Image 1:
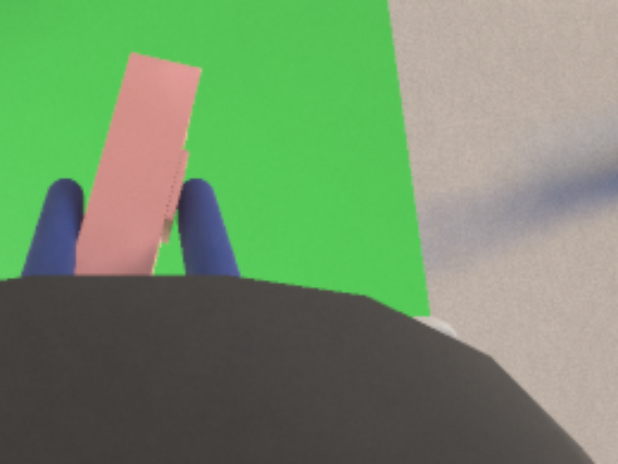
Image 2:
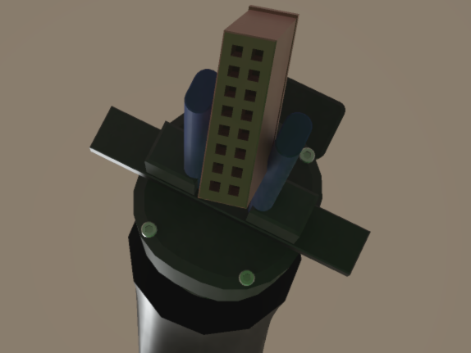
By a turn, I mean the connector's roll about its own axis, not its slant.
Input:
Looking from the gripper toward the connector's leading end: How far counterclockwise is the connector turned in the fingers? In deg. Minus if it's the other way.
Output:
-14

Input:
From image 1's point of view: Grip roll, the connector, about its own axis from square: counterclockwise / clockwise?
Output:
clockwise

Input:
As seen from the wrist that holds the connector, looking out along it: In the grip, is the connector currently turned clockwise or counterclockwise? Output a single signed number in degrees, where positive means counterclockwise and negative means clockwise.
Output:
-14
